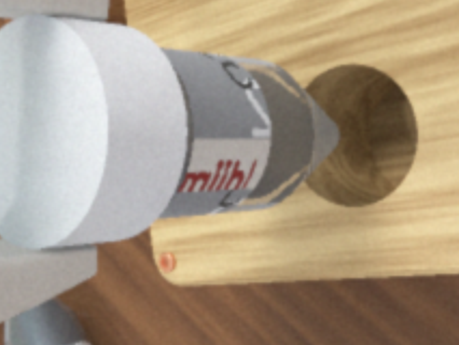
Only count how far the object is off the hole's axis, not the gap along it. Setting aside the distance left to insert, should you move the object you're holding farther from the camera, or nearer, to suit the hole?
Nearer
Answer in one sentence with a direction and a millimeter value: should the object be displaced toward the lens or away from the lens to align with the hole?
It should be displaced 3.5 mm toward the lens.
